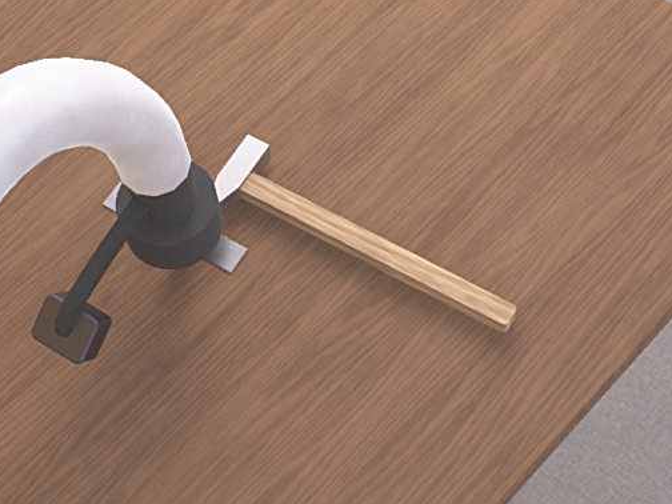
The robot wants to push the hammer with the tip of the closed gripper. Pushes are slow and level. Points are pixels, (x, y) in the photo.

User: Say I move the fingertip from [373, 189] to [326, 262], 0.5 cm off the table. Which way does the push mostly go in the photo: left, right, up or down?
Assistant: down

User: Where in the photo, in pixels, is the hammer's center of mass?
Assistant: [260, 187]

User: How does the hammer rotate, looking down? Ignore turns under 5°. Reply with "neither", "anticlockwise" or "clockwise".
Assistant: clockwise
